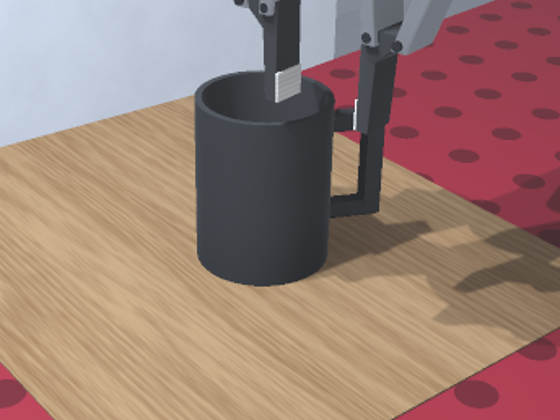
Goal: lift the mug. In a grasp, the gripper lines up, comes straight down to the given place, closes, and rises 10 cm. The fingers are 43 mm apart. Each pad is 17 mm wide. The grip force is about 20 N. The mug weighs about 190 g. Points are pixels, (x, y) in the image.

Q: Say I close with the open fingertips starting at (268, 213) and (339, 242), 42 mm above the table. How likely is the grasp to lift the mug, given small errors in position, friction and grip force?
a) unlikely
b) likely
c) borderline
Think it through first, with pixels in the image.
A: Way in: a finger hits the mug at (269, 126).
Answer: a
